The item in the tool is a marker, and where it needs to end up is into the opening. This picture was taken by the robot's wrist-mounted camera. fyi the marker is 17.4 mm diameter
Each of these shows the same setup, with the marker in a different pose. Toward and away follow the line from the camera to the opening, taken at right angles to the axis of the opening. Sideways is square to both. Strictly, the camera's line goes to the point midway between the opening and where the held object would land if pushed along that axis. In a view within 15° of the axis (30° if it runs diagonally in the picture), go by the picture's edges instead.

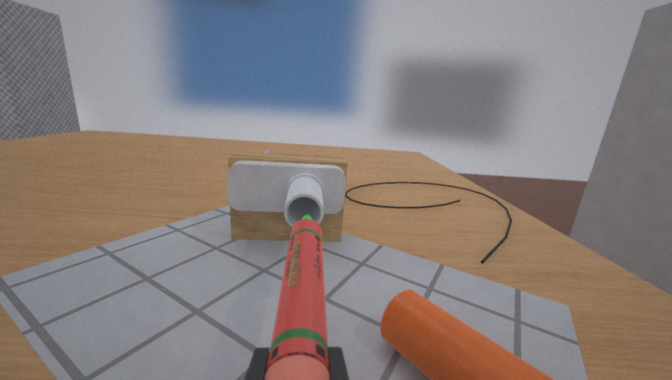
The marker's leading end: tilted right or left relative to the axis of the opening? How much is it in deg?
1° right
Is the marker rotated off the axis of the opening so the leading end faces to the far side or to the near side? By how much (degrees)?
0°

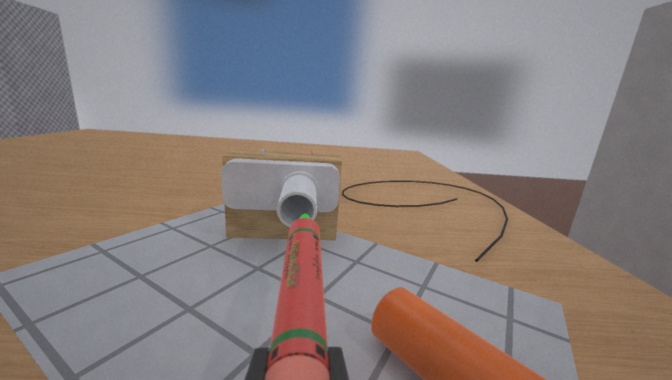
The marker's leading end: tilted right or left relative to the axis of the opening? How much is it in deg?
0°
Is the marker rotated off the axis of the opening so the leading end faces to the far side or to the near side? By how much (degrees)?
0°
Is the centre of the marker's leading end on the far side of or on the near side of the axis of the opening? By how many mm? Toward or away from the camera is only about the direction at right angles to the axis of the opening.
0 mm

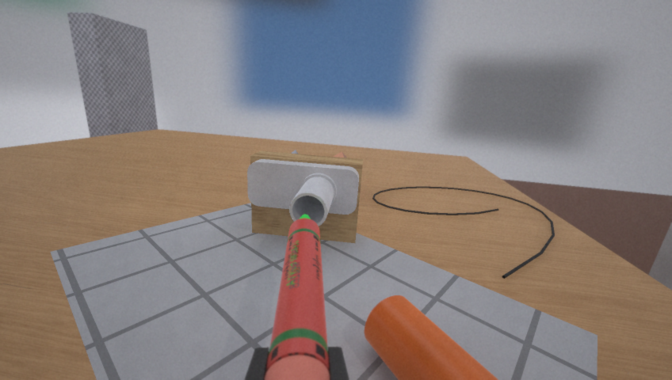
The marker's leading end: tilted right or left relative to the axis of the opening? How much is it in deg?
9° left
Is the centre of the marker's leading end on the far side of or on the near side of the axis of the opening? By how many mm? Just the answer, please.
1 mm to the near side

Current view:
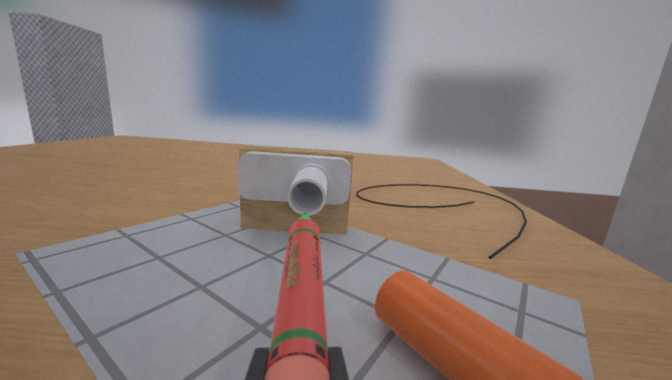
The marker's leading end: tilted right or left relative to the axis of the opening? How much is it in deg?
4° left
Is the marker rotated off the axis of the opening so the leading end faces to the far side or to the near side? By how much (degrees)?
1° to the near side
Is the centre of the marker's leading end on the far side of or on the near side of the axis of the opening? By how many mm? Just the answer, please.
8 mm to the far side

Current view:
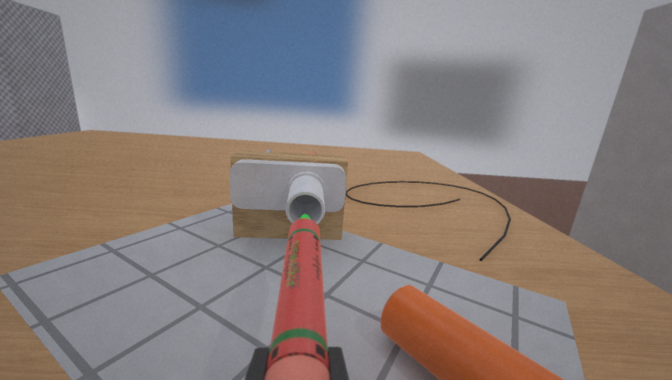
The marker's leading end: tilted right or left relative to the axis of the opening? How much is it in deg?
0°
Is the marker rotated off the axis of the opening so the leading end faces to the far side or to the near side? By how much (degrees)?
0°
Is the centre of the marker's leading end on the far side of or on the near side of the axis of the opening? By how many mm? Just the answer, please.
0 mm

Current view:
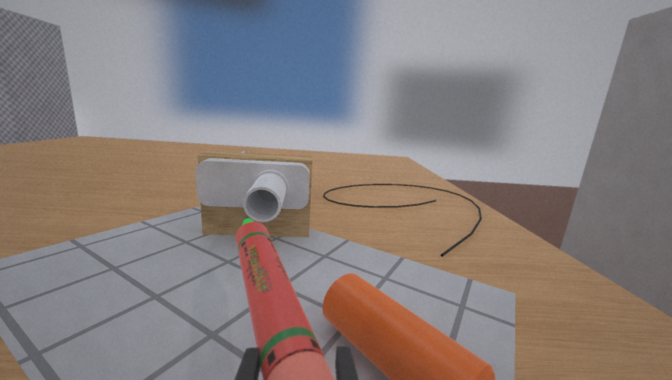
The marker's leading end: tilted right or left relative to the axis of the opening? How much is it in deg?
16° left
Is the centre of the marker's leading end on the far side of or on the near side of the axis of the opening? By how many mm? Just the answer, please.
4 mm to the far side

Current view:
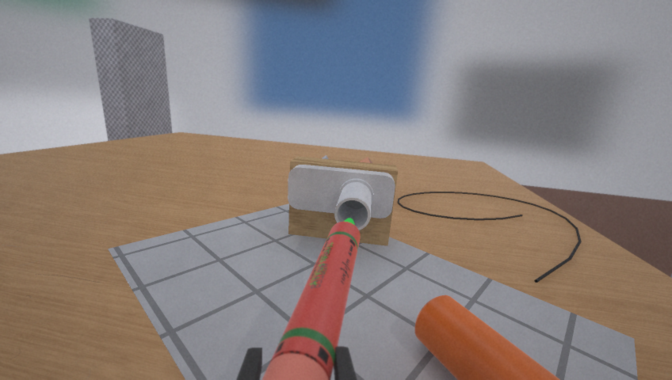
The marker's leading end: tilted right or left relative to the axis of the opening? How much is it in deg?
3° right
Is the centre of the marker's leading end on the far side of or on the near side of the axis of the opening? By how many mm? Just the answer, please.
6 mm to the near side

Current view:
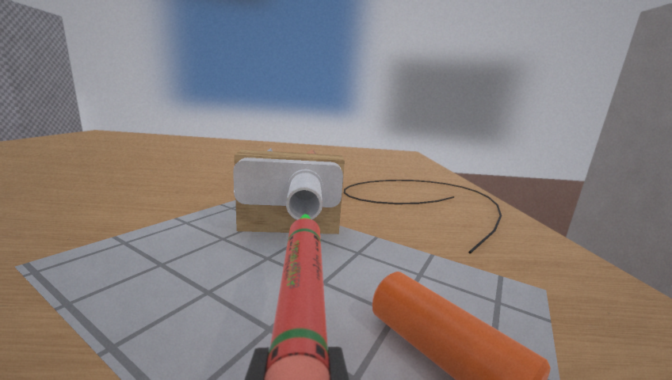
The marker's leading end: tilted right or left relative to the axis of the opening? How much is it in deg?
0°
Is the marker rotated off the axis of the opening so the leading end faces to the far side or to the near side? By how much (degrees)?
0°
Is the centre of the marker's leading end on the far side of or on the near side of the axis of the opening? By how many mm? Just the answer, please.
2 mm to the near side
